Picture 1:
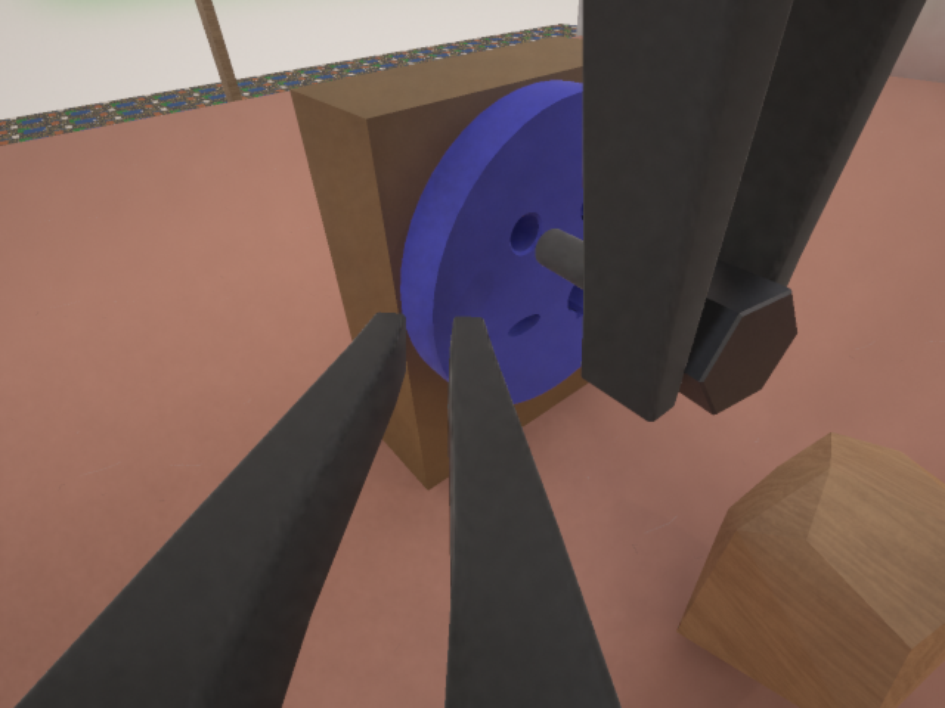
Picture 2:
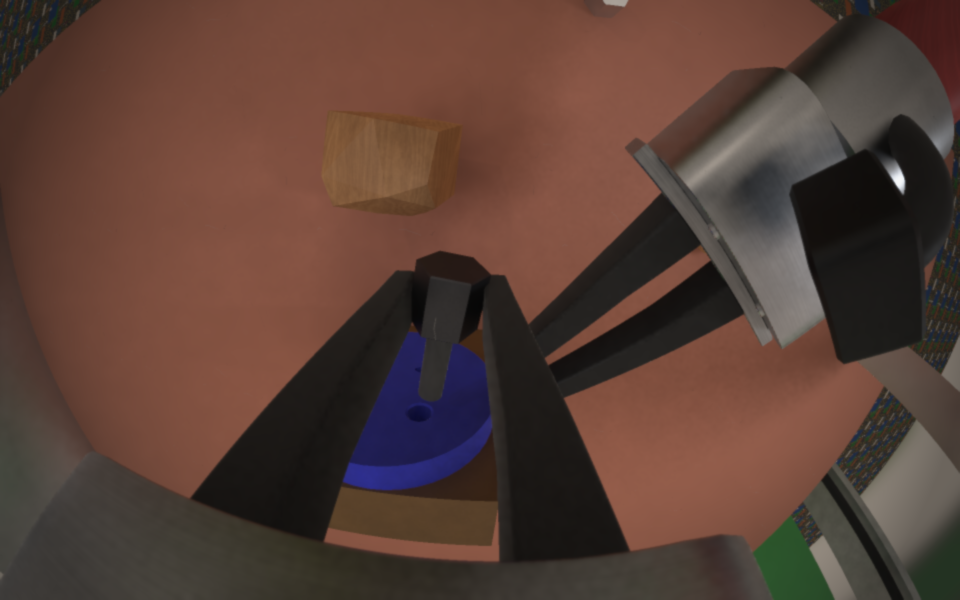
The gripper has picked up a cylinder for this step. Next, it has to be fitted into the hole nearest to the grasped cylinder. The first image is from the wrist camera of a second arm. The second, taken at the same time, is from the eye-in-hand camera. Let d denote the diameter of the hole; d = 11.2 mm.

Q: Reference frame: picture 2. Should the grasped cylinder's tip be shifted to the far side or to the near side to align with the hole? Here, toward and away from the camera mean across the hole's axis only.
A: Far side

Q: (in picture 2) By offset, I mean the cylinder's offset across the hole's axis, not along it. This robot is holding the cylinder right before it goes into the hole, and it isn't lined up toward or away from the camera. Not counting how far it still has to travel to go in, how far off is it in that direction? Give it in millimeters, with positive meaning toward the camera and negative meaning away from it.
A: +5 mm

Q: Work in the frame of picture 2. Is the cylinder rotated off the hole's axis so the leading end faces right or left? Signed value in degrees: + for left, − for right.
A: 8

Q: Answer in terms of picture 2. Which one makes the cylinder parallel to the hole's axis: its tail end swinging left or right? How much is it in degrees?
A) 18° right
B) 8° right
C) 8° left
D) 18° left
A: C

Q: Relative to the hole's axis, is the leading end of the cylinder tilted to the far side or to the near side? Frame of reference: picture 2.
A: Far side

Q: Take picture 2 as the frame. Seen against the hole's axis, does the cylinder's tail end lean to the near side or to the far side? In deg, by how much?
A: 6° to the near side
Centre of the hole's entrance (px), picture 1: (526, 234)
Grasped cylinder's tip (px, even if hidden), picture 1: (547, 245)
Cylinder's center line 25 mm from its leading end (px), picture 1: (614, 281)
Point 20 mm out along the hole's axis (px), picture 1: (579, 259)
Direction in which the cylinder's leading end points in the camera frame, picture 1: [-0.49, -0.48, 0.73]
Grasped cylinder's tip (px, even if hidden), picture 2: (429, 395)
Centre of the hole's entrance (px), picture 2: (419, 411)
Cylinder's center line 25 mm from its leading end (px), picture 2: (438, 349)
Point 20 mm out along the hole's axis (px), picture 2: (417, 377)
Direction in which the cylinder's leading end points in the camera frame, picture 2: [-0.21, 0.85, 0.48]
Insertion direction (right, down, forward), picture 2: [-0.05, 0.91, 0.42]
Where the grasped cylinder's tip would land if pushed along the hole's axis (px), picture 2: (430, 418)
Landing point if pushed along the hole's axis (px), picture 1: (512, 228)

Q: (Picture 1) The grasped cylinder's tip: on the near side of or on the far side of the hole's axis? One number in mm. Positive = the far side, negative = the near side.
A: -7
